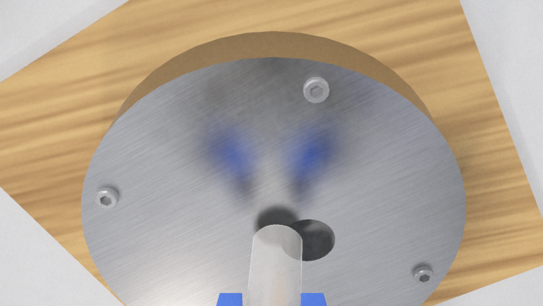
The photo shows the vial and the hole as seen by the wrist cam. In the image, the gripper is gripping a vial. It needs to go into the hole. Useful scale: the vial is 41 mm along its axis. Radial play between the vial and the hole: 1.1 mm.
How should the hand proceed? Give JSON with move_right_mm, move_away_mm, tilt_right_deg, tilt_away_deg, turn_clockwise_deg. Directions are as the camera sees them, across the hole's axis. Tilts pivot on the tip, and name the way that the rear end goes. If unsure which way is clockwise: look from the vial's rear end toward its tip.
{"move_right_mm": 9.5, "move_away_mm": 3.9, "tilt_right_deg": 4, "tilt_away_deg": -11, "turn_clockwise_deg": 0}
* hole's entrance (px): [307, 240]
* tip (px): [277, 238]
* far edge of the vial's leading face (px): [279, 252]
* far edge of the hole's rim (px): [308, 261]
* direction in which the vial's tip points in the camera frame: [0.06, -0.68, 0.73]
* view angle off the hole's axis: 41°
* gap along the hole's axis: 2.9 mm
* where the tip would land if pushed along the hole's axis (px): [277, 232]
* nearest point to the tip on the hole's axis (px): [308, 246]
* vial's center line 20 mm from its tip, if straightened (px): [278, 286]
